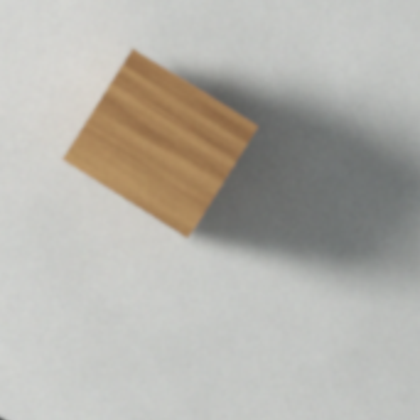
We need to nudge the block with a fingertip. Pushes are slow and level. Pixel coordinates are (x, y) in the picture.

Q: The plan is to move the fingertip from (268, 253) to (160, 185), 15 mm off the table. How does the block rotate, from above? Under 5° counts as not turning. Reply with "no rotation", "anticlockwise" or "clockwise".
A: clockwise
